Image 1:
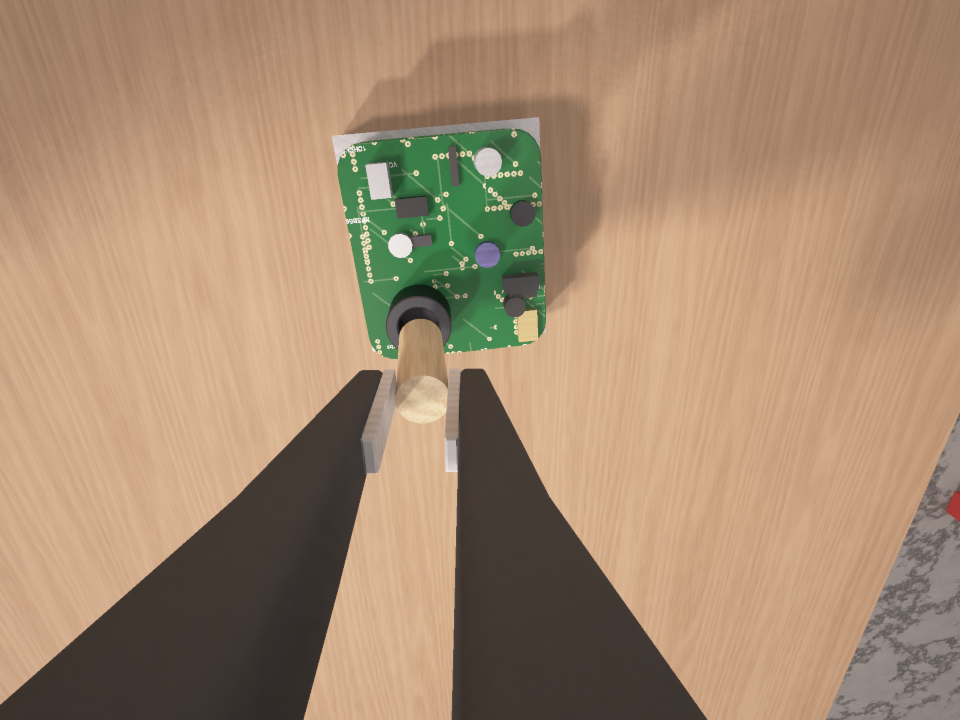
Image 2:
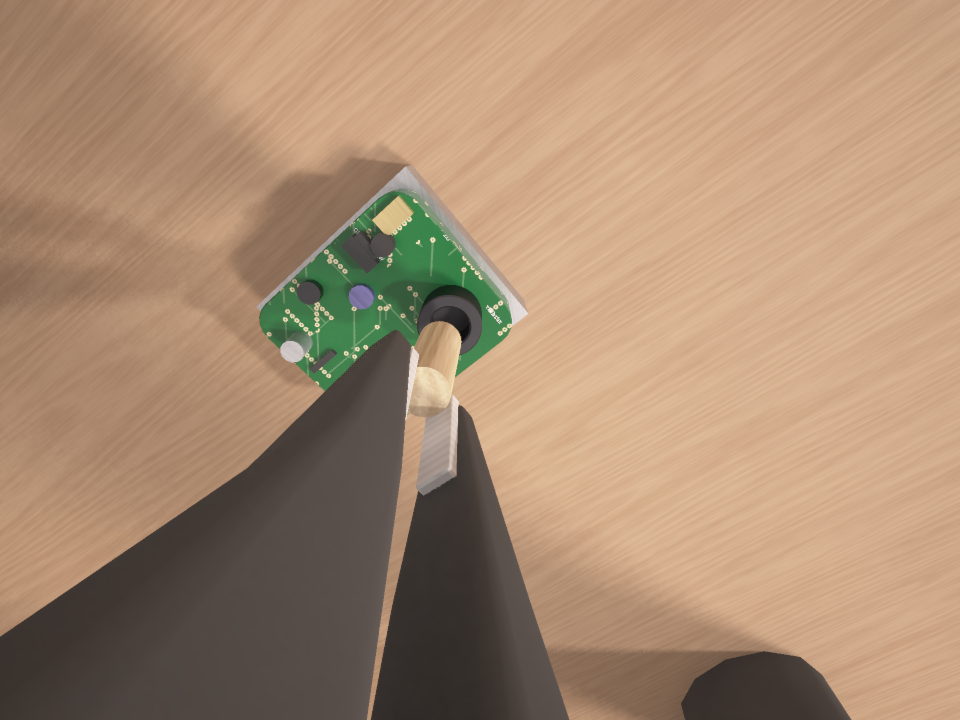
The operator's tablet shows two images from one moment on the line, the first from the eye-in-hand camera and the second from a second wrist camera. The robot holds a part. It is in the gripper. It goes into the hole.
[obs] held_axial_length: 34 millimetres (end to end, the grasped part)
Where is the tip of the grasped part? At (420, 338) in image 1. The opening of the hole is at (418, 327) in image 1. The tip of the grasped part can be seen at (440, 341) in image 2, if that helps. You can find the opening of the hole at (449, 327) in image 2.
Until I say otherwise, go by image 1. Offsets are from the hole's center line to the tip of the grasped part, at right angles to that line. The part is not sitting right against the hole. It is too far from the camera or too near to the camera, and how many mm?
Too near to the camera, by 1.6 mm.

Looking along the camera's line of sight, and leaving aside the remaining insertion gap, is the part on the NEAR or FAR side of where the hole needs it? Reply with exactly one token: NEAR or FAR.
NEAR

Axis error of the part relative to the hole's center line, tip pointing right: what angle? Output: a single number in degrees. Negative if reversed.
-2.8

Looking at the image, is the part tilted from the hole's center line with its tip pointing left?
yes

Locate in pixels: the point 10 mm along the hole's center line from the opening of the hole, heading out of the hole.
(417, 340)

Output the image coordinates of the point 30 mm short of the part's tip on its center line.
(422, 391)

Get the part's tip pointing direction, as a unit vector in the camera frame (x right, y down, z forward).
[-0.13, -0.41, 0.90]

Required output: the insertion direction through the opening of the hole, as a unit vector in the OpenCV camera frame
[-0.08, -0.42, 0.91]

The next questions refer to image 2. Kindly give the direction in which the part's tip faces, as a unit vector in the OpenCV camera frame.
[0.02, -0.34, 0.94]

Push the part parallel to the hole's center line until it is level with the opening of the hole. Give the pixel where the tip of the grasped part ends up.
(443, 326)

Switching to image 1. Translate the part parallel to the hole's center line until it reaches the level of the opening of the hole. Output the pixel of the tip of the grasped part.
(422, 322)

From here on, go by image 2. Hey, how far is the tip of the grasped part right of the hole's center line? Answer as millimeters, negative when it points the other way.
-1.8

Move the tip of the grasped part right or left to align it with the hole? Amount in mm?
right, 1.8 mm

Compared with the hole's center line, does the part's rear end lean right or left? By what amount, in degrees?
left, 2.1°
